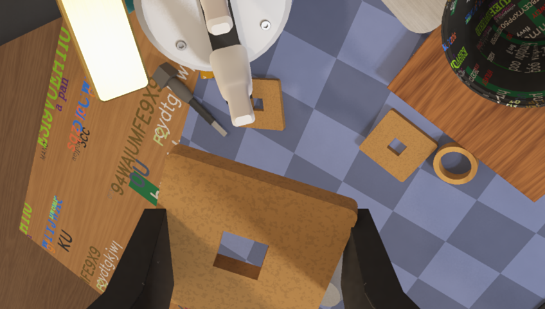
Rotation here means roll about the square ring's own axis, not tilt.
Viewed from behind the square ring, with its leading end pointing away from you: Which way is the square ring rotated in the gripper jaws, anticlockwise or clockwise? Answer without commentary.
Clockwise
